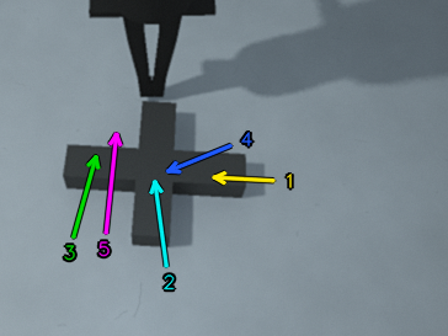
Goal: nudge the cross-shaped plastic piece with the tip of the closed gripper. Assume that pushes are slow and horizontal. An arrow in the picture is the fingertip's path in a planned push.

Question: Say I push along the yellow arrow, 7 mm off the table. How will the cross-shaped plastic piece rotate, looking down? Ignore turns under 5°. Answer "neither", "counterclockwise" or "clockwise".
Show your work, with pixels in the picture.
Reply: The push goes from [273, 180] to [214, 177].
In the picture, it goes mostly left.
The center of mass is at [155, 171].
The push's line passes through the center of mass.
Pushing left, through the center of mass, slides it with almost no turn.
Answer: neither
